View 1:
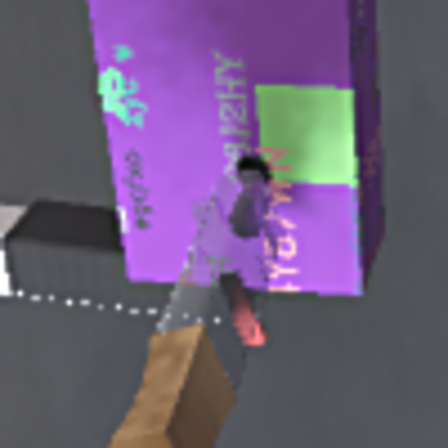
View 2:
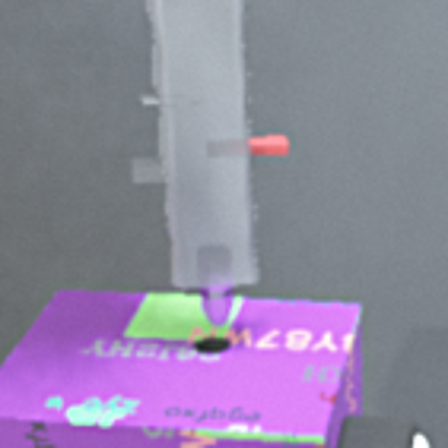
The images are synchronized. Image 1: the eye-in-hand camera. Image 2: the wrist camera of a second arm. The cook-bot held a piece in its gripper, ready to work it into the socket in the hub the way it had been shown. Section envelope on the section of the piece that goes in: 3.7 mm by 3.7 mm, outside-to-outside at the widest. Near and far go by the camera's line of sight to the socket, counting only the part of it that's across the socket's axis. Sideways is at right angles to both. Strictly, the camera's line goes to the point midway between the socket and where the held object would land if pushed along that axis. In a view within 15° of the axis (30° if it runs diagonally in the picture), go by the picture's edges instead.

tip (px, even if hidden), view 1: [258, 187]
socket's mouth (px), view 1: [253, 171]
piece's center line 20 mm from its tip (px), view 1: [228, 274]
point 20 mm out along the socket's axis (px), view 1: [209, 256]
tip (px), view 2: [218, 322]
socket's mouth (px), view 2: [212, 345]
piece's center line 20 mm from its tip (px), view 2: [206, 150]
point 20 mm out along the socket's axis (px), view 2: [196, 180]
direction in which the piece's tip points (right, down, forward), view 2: [-0.01, 0.88, 0.48]
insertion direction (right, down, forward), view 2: [-0.01, 0.84, 0.54]
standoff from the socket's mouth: 2.4 mm
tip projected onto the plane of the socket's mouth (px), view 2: [220, 341]
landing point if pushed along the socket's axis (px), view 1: [263, 177]
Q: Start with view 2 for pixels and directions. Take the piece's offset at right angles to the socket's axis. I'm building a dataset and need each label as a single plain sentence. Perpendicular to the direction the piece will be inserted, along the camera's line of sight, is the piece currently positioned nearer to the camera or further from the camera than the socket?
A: It is positioned further from the camera.
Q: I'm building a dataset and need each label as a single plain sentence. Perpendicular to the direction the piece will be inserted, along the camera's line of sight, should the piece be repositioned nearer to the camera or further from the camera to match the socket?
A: It should be repositioned nearer to the camera.
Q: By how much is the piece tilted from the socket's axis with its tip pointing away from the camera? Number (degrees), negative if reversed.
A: -4
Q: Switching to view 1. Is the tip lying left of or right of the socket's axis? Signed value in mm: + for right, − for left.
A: +1.3
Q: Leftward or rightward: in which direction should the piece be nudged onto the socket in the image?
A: Leftward
